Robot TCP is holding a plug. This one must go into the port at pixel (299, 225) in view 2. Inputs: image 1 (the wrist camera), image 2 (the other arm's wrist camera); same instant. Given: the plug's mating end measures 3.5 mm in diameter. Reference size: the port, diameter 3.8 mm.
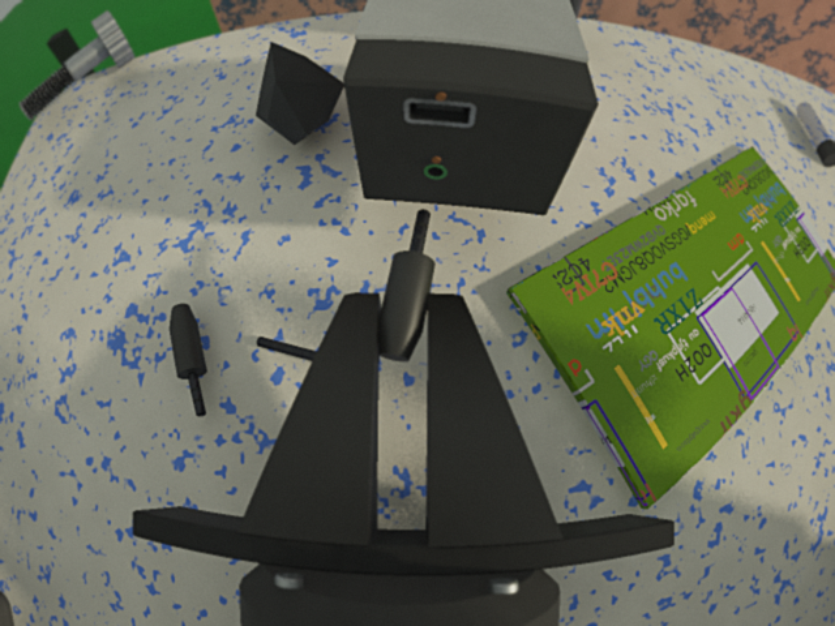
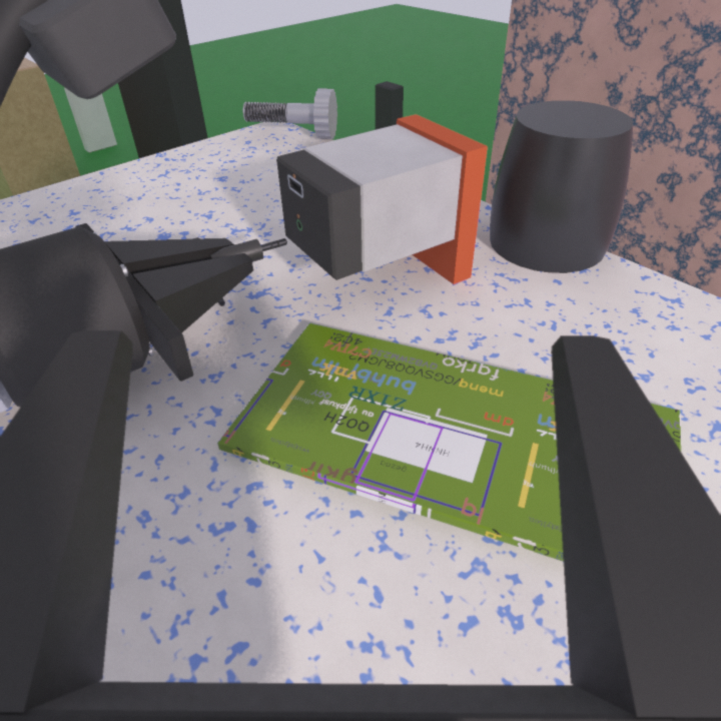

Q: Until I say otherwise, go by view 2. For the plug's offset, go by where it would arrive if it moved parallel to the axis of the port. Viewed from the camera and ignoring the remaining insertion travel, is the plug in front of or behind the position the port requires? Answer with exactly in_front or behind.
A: behind
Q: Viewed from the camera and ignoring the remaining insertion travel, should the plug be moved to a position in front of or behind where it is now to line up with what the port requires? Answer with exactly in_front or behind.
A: in_front
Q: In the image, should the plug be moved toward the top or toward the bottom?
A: Top
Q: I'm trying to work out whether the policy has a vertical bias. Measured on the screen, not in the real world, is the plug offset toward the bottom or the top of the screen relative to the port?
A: Bottom
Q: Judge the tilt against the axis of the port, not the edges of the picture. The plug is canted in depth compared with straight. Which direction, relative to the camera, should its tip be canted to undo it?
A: Away from the camera
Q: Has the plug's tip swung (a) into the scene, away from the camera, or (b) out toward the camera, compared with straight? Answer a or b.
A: b
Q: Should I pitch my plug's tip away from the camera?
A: Yes.
